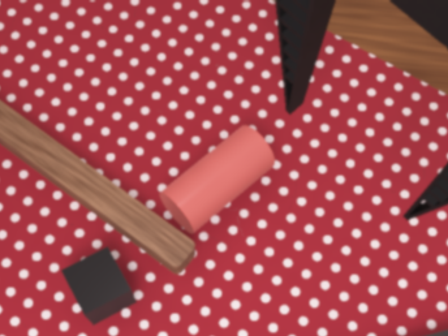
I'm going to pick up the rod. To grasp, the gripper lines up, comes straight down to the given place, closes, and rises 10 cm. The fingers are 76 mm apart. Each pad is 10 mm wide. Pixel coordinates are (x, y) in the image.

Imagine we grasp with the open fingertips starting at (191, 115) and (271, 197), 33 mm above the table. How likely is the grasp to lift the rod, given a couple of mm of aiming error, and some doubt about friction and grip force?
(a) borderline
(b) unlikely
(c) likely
b
